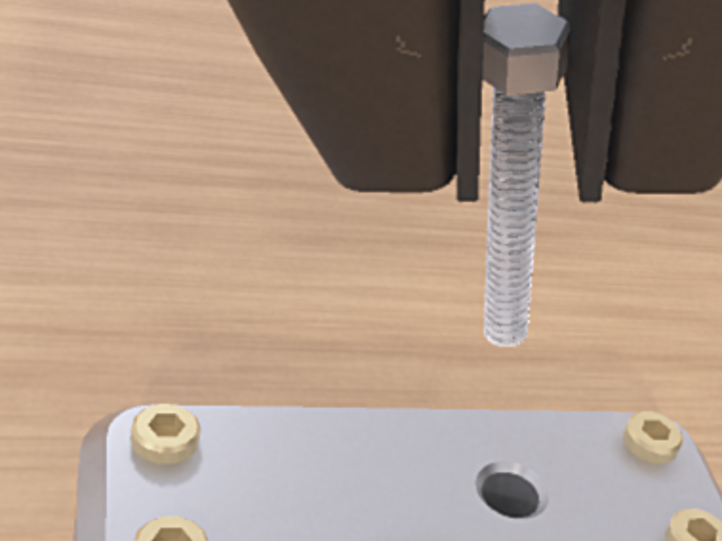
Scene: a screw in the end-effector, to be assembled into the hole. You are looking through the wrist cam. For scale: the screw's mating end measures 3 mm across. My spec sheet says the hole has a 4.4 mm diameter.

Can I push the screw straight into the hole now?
Not yet. Swing the screw's upper end 10 degrees to the right and 10 degrees further from the camera, pivoting on its tip. Shift the screw 4 mm to the right. Then slide it straight in.
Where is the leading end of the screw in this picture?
[505, 332]
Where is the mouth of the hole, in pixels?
[512, 489]
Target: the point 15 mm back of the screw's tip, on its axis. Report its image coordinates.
[516, 151]
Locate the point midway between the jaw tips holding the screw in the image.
[520, 106]
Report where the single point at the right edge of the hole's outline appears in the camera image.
[541, 500]
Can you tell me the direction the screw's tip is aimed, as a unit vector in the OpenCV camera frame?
[-0.03, 0.72, 0.69]
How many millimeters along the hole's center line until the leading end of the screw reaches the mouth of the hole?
13 mm
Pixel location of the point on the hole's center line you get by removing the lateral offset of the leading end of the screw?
[565, 352]
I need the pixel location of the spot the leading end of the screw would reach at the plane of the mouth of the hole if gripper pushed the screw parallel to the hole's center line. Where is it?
[457, 470]
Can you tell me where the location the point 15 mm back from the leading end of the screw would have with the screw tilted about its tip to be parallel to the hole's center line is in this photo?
[571, 141]
